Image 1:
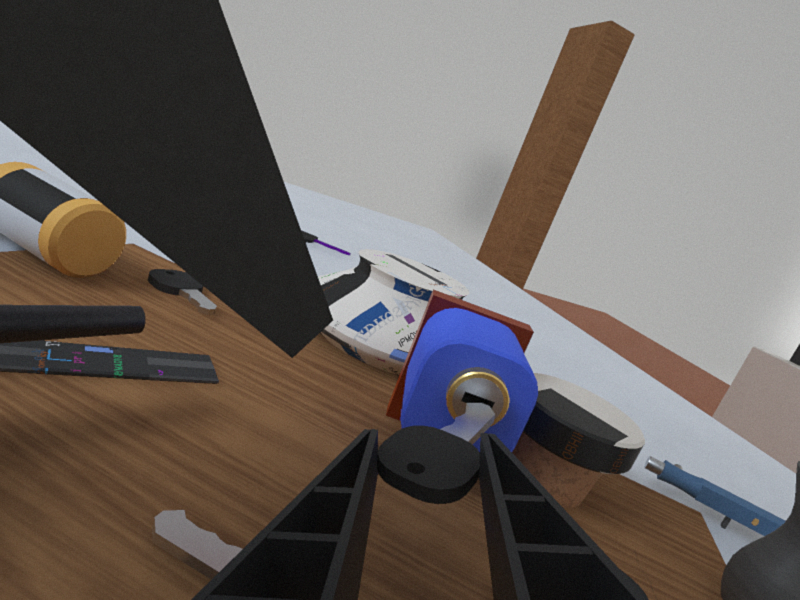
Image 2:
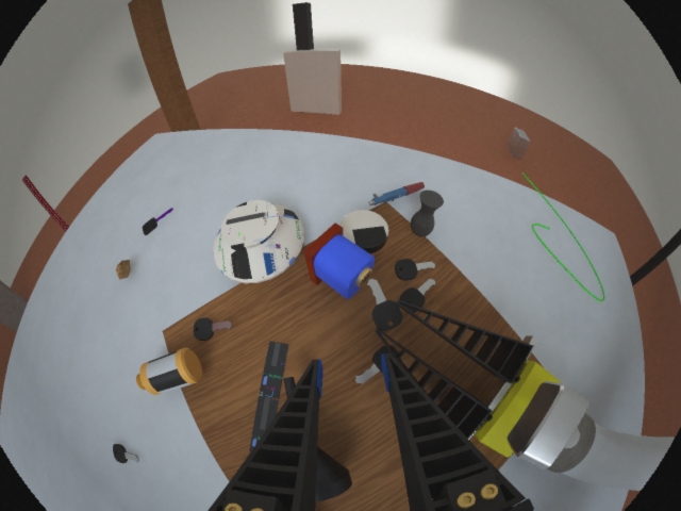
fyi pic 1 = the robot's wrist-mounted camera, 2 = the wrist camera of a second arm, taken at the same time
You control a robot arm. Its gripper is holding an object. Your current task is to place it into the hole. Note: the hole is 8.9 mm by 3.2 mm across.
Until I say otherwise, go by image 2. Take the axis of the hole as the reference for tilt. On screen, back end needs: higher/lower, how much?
Higher, 28°

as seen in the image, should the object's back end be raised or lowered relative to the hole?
it should be raised.

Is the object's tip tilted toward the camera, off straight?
No.

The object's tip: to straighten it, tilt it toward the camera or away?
Toward, by 3°.

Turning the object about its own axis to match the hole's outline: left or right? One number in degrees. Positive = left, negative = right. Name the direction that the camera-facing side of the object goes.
-13

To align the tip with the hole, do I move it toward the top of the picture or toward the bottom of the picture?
Down

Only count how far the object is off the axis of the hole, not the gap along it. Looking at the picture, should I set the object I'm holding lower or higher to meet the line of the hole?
lower

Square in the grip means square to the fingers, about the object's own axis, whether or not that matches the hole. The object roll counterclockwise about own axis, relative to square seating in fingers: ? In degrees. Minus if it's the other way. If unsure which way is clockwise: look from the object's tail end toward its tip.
-7

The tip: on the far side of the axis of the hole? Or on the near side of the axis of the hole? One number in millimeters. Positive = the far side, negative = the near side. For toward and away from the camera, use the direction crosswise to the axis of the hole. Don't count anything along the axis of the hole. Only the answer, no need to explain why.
0.6

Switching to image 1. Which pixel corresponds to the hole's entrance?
(477, 401)

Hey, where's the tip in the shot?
(484, 408)

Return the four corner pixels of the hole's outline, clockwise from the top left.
(465, 391), (494, 402), (490, 411), (460, 401)

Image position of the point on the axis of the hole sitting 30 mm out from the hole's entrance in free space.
(488, 460)

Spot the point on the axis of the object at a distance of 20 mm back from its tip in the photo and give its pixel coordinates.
(451, 440)

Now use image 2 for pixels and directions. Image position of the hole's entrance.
(366, 278)

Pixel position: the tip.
(370, 279)

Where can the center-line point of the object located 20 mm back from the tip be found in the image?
(381, 302)

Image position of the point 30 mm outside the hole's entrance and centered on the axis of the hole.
(397, 301)

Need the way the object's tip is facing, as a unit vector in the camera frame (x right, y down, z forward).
[-0.37, -0.85, 0.37]

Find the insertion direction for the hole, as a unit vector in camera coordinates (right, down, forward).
[-0.75, -0.54, 0.38]

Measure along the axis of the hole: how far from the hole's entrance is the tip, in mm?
3.2 mm

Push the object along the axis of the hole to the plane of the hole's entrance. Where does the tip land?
(367, 277)

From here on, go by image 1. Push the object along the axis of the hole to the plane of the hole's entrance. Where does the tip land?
(483, 403)

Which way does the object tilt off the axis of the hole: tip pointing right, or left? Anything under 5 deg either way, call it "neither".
Right

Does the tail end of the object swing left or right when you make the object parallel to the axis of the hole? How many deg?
Right, 28 deg

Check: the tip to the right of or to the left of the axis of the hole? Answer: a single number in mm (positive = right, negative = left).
1.4
